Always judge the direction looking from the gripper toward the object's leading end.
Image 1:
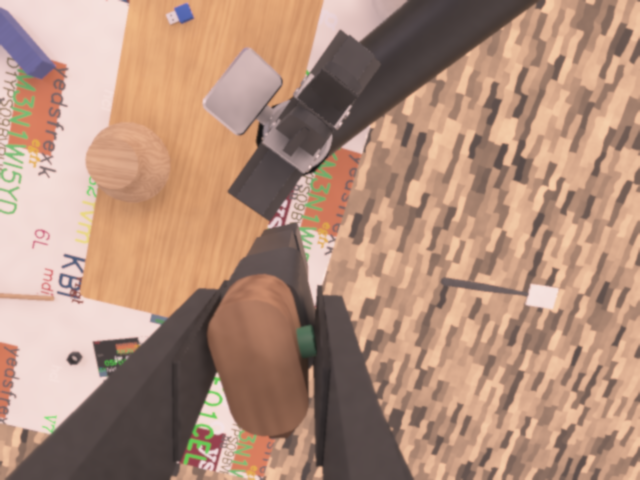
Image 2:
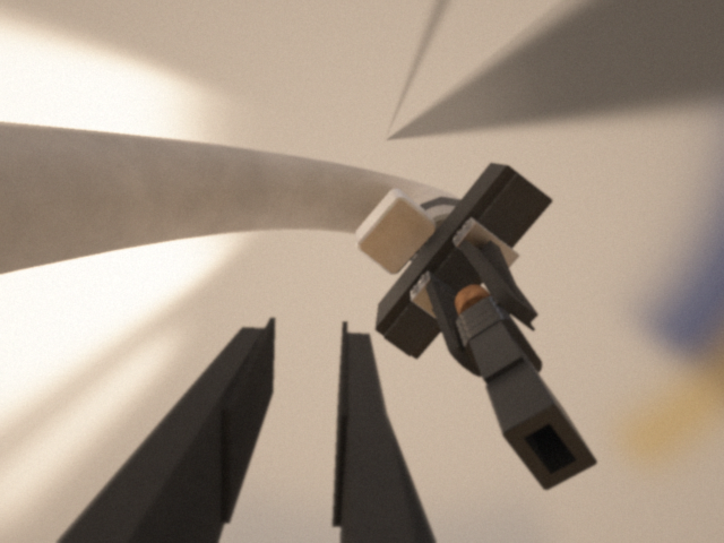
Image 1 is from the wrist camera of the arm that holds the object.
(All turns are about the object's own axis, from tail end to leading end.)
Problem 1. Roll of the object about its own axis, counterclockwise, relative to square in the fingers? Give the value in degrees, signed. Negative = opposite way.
17
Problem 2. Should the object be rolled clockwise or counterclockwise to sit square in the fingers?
clockwise
